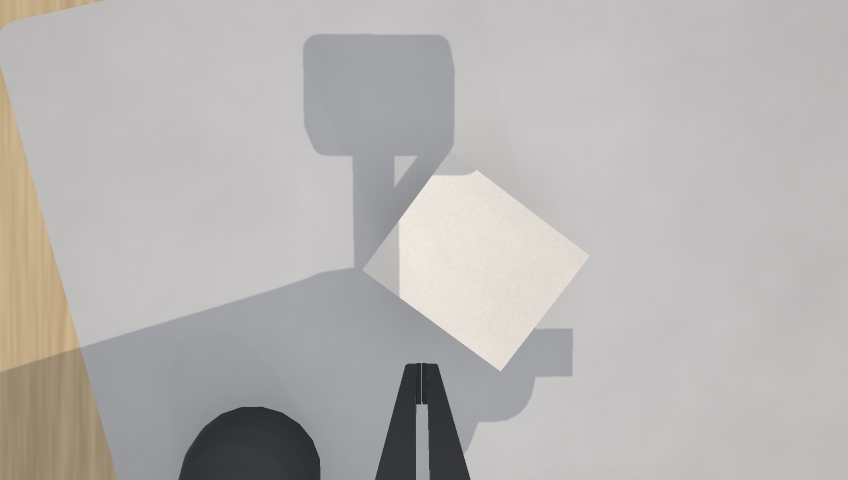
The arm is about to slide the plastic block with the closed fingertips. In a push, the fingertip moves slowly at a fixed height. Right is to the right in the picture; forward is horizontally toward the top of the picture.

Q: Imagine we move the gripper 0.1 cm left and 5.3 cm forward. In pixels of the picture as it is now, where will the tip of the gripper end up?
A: (418, 215)

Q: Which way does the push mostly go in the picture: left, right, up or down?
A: up

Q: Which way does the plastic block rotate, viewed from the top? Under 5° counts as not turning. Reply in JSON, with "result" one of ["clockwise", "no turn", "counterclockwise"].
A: {"result": "clockwise"}

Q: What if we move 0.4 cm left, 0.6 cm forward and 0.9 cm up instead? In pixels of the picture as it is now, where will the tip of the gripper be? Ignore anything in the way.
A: (408, 361)

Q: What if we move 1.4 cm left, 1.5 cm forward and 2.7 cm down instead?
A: (386, 307)
